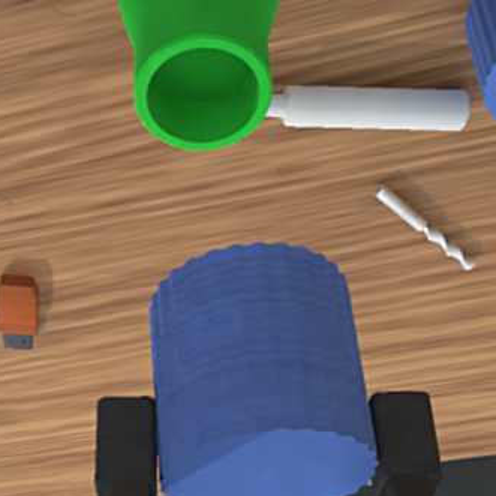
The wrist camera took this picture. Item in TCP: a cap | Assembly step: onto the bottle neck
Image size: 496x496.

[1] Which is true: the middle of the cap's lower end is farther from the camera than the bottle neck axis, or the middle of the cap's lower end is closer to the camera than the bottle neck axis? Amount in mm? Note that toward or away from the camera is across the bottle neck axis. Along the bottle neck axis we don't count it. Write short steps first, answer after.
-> Leading end at [248, 304], bottle neck at [203, 97]
Gap along the axis ≈ 54.2 mm
Pushed straight on, it lands at [233, 84]
Its miss has a component of 10.5 px closer to the camera
Scale that way ≈ 4.37 px/mm
Offset = 10.5 / 4.37 = 2.4 mm
Final answer: closer, 2.4 mm
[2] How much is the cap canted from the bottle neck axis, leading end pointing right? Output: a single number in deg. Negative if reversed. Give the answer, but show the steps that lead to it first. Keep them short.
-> Leading end at [248, 304]
30 mm back along its center line: [267, 474]
If it were straight, that would be at [259, 466]
The difference has a component of 8.5 px right
At about 6.89 px/mm, that's 8.5 / 6.89 = 1.2 mm
Its tail end leans asin(1.2 / 30) = 2° that way, so its leading end points left
Final answer: -2
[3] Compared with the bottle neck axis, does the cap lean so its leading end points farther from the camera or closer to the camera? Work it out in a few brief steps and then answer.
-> If it were straight, the cap would be seen about 50° from end-on
It's seen about 56° from end-on
Its tail end leans 56 - 50 = 6° farther from the camera, so its leading end points closer to the camera
Final answer: closer
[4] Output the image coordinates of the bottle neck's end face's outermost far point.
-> [206, 150]
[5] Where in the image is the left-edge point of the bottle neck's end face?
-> [137, 103]
